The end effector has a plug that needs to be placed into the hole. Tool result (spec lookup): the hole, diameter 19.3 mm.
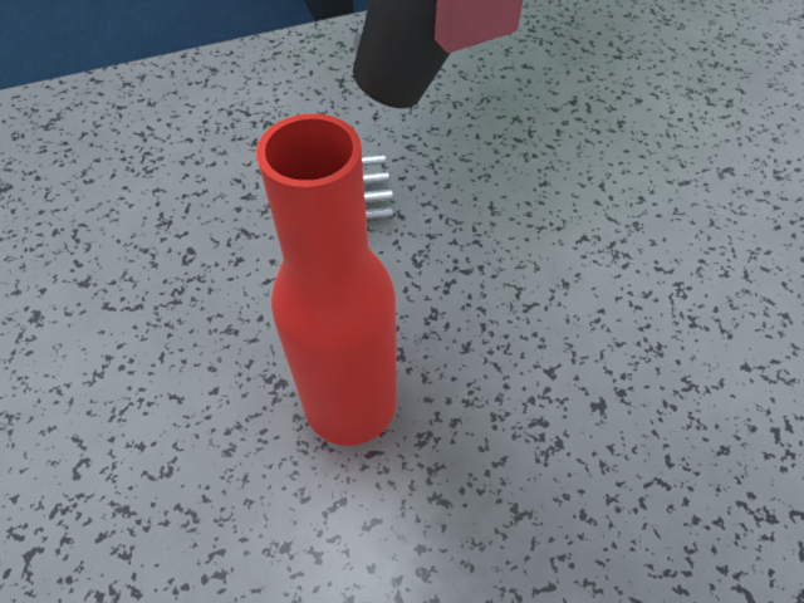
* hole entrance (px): [309, 148]
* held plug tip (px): [387, 81]
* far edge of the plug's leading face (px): [384, 57]
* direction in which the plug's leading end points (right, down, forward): [-0.37, 0.50, 0.79]
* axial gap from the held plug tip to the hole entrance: 11.0 mm
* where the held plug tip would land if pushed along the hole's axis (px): [388, 122]
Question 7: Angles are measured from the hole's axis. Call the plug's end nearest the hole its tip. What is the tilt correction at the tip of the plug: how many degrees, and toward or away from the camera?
2.8° toward the camera
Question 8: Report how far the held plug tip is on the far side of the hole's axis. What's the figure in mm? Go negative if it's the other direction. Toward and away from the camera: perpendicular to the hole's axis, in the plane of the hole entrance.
6.5
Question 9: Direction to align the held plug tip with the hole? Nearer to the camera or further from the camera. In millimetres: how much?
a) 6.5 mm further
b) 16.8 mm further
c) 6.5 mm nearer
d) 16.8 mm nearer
c
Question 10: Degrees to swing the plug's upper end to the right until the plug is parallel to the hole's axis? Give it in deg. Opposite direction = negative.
-21.0
